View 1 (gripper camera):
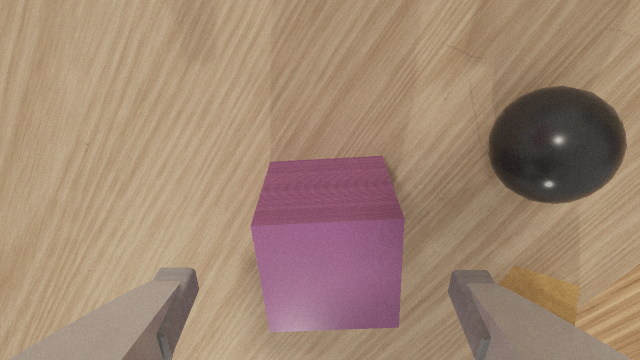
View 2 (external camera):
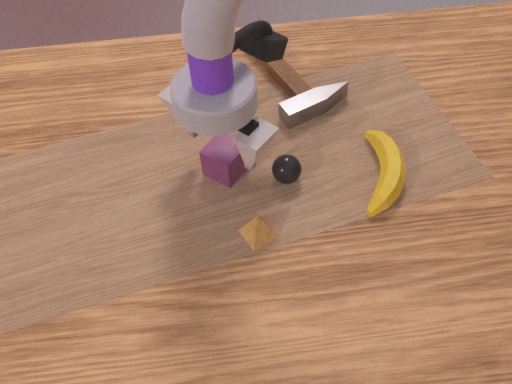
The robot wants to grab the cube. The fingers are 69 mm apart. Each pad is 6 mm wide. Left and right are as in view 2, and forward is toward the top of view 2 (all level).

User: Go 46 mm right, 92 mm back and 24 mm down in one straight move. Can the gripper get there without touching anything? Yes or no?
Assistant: No
